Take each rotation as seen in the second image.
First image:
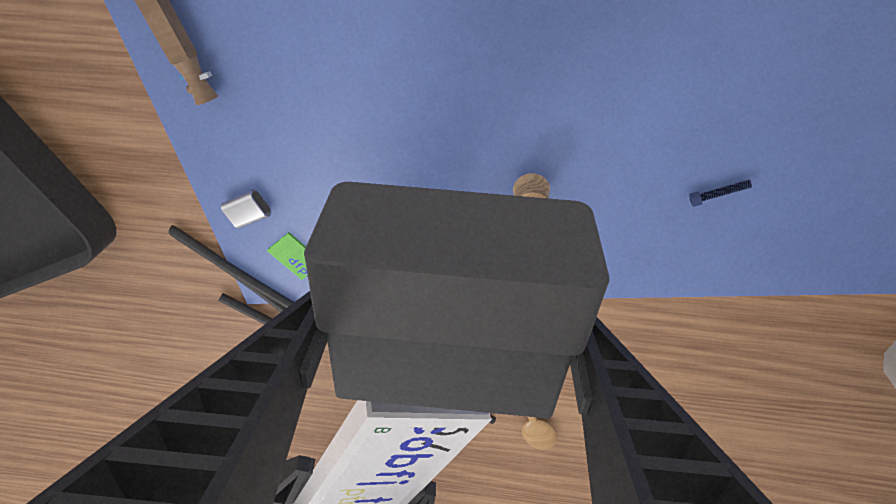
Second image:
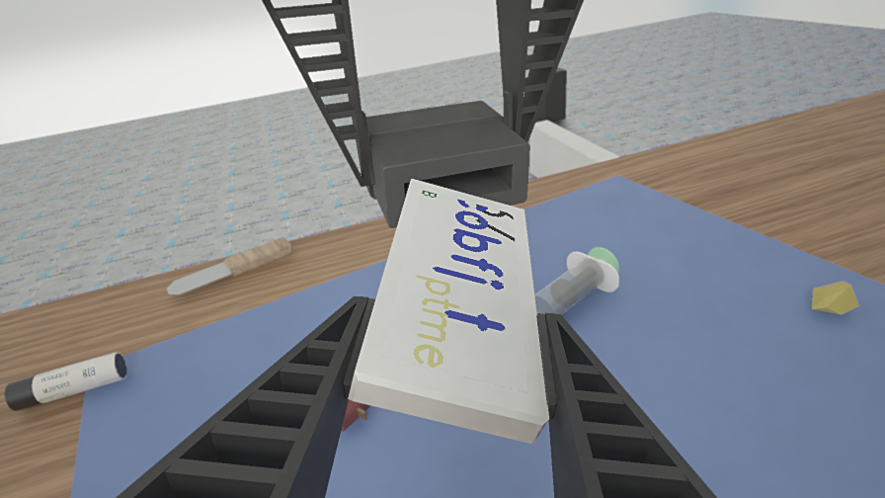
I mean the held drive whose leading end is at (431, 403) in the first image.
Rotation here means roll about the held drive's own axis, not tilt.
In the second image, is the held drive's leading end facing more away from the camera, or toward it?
away
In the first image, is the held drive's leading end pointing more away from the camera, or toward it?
toward
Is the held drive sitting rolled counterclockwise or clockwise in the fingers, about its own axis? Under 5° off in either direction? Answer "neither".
clockwise
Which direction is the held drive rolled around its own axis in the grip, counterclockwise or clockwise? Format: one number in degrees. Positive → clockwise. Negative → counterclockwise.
12.2
